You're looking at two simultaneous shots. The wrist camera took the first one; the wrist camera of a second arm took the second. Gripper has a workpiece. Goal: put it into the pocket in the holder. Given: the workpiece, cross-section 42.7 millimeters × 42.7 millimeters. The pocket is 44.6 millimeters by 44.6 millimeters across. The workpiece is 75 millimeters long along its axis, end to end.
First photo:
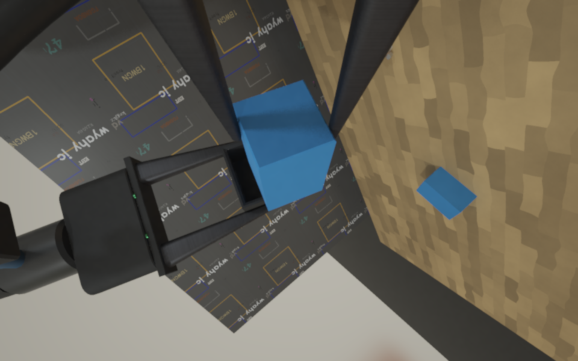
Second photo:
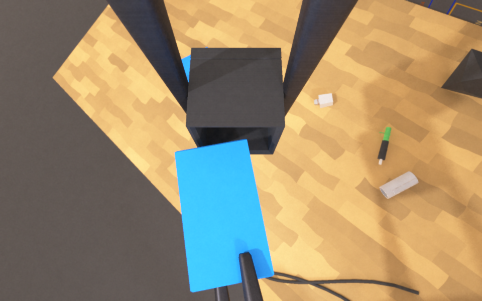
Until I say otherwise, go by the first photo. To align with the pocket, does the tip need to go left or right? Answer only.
Left
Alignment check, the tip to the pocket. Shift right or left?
Left
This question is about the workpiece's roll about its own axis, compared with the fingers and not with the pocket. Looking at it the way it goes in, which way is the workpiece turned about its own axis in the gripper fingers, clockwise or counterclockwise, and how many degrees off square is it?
22° counterclockwise
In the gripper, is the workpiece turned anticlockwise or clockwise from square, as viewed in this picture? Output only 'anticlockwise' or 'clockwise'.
anticlockwise
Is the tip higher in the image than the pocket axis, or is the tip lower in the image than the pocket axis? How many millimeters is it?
Lower, 9.0 mm
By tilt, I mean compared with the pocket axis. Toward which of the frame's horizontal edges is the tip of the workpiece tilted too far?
Toward the bottom edge
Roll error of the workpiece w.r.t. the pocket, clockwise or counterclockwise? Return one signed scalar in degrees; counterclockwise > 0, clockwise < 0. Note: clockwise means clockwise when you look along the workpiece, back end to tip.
1
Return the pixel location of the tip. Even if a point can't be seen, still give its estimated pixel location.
[284, 176]
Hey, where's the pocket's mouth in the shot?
[262, 165]
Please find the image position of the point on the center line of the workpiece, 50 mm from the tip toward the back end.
[283, 144]
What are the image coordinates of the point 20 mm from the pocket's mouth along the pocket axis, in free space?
[261, 158]
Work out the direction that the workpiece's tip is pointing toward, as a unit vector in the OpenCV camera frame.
[0.00, 0.35, 0.94]
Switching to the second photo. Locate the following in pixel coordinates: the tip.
[215, 154]
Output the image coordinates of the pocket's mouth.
[236, 142]
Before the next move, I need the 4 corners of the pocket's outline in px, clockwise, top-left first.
[193, 128], [277, 128], [268, 153], [205, 153]
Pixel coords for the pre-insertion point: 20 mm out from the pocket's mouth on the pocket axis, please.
[236, 174]
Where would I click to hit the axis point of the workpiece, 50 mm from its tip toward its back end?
[227, 231]
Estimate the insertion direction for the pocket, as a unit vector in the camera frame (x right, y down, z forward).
[0.00, -0.96, 0.28]
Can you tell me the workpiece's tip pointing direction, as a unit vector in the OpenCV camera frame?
[-0.18, -0.95, 0.27]
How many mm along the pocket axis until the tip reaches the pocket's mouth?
4.1 mm
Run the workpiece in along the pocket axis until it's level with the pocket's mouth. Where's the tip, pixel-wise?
[215, 148]
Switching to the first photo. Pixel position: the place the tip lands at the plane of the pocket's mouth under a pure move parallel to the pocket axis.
[284, 177]
